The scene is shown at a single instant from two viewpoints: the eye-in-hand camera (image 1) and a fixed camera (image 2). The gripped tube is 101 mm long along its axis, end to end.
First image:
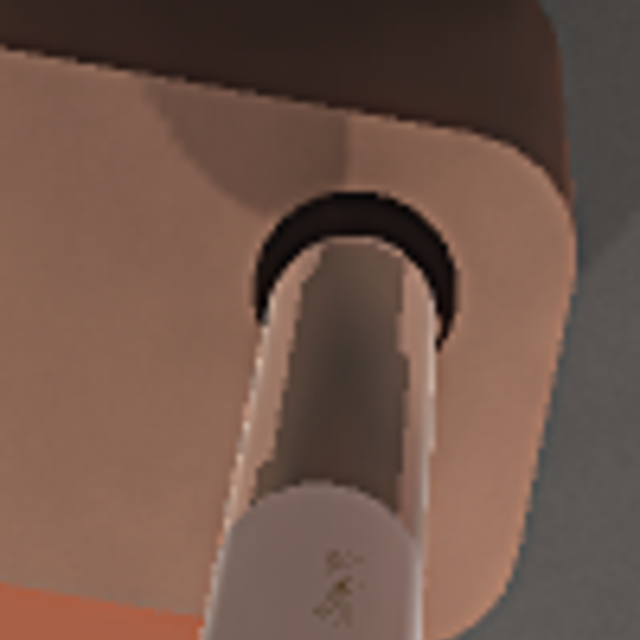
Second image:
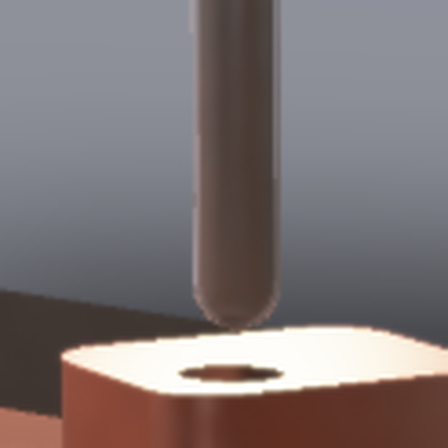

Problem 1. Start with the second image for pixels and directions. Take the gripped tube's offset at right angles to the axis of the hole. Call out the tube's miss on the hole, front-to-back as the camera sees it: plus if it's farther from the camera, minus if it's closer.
-1 mm
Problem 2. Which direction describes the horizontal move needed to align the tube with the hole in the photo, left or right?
Left
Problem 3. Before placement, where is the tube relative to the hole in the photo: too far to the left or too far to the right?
It's too far to the right.
